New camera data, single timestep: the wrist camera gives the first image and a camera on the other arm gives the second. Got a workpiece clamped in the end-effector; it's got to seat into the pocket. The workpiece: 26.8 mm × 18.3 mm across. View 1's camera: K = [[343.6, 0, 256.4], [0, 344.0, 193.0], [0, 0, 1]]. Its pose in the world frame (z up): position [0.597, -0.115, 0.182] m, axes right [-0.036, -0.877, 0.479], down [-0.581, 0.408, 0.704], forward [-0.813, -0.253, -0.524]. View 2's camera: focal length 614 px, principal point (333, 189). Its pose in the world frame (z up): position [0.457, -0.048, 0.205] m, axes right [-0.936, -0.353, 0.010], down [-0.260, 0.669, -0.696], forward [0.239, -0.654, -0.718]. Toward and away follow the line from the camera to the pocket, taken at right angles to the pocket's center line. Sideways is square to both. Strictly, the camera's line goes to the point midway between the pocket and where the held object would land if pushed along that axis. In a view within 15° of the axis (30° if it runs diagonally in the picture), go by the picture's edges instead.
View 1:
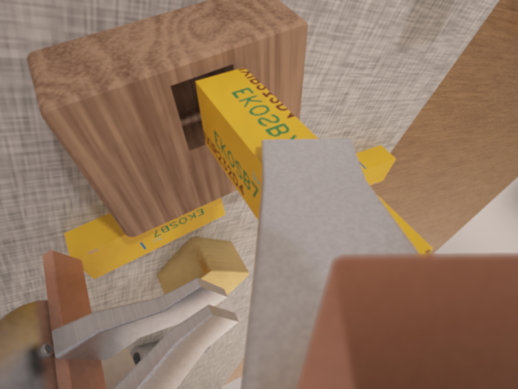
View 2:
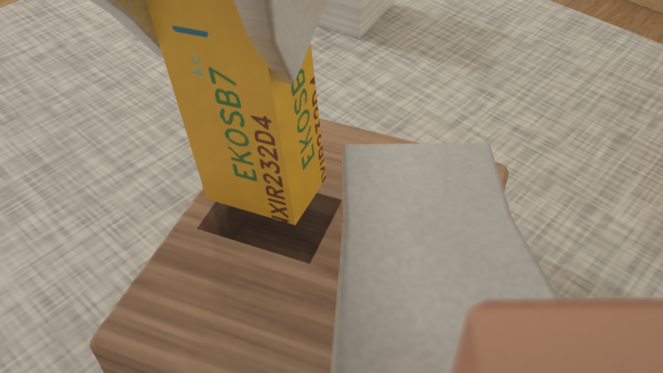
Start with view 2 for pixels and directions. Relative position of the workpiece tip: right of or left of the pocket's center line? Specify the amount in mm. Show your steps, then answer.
Tip at (266, 189), pocket at (271, 213)
Gap along the axis ≈ 4.3 mm
Pushed straight in, it lands at (267, 200)
Its miss has a component of 2.0 px left
Scale that way ≈ 3.71 px/mm
Offset = 2.0 / 3.71 = 0.5 mm
Final answer: 0.5 mm left
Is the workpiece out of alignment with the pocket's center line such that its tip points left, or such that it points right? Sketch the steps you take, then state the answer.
Tip at (266, 189)
50 mm back along its center line: (232, 20)
If it were straight, that would be at (250, 23)
The difference has a component of 18.4 px left
At about 4.76 px/mm, that's 18.4 / 4.76 = 3.9 mm
Its rear end leans asin(3.9 / 50) = 4° that way, so its tip points right
Final answer: Right
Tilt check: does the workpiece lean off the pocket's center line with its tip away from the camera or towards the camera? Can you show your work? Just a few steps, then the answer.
If it were straight, the workpiece would be seen about 44° from end-on
It's seen about 47° from end-on
Its rear end leans 47 - 44 = 3° away from the camera, so its tip points towards the camera
Final answer: Towards
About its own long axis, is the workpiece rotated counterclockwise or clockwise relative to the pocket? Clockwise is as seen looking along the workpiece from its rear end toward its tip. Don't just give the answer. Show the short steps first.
Across its tip, its midline runs from (224, 177) to (311, 201)
Matched to the pocket, that would run from (223, 179) to (312, 199)
So it's rolled about 4° clockwise
Final answer: Clockwise
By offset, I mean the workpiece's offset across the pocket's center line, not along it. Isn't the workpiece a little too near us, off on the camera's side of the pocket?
No
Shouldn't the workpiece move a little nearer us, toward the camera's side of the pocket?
Yes
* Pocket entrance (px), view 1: (209, 110)
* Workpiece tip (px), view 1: (223, 107)
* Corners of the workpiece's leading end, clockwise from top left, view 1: (194, 80), (243, 67), (246, 128), (205, 143)
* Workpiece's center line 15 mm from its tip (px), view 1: (241, 129)
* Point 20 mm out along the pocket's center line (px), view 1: (232, 144)
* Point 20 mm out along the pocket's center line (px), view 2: (266, 159)
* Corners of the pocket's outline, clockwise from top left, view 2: (237, 170), (342, 199), (309, 263), (196, 228)
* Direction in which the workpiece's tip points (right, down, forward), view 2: [0.07, 0.72, 0.69]
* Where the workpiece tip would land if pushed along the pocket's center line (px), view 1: (218, 100)
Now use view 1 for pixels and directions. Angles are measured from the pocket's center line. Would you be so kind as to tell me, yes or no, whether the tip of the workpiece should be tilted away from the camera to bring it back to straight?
No
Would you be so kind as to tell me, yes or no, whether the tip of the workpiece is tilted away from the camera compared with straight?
Yes
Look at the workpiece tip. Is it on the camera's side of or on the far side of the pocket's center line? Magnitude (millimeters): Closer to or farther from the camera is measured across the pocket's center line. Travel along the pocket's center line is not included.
1.3 mm to the camera's side
